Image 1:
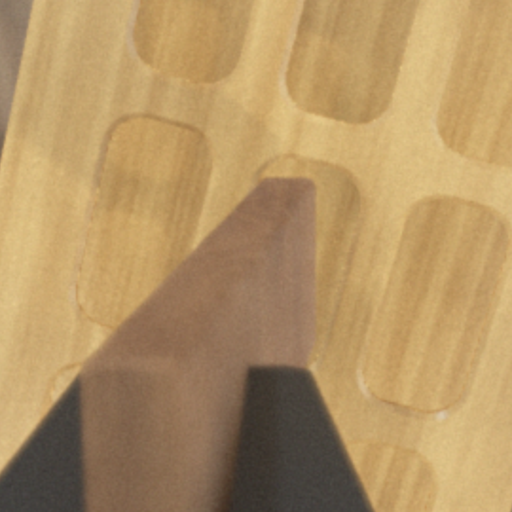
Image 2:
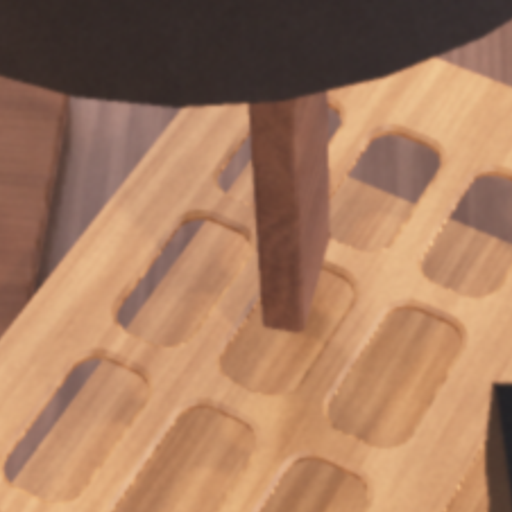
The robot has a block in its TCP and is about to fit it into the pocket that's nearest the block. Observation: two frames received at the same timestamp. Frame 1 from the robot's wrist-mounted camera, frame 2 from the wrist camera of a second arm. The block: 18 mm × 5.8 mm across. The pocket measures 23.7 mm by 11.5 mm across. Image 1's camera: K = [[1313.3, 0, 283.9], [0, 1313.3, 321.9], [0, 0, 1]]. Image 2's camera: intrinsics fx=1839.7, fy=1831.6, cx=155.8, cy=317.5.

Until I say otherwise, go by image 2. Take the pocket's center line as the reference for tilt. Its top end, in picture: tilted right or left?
left

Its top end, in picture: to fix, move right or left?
right

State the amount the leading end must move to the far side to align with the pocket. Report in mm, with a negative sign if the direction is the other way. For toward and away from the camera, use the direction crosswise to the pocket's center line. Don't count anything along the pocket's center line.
-2.2

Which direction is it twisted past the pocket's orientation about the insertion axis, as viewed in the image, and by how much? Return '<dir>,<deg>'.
counterclockwise,15.0

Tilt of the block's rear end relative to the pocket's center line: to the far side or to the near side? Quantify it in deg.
Far side, 0.9°

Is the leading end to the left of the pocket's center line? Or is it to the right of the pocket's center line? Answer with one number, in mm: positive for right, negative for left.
0.7

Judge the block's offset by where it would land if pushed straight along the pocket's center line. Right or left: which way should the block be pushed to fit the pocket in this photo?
It should be pushed to the left.

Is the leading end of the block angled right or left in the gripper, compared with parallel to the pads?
Right
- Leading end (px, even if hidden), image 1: [288, 263]
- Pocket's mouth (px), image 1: [288, 270]
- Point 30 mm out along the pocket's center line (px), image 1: [268, 348]
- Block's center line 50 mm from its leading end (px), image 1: [189, 424]
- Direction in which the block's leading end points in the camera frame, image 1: [0.13, -0.26, 0.96]
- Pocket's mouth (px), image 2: [288, 323]
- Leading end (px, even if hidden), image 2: [296, 281]
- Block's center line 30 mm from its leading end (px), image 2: [290, 127]
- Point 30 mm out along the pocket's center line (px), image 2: [298, 180]
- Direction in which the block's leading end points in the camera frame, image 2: [0.09, 0.62, 0.78]
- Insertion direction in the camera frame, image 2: [0.01, 0.60, 0.80]
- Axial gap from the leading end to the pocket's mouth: 6.6 mm
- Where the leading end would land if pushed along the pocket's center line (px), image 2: [294, 310]
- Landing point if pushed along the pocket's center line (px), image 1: [291, 249]

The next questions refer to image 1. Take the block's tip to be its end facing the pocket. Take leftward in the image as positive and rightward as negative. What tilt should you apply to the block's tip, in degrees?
4.3°

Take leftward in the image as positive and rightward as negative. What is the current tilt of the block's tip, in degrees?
-4.3°
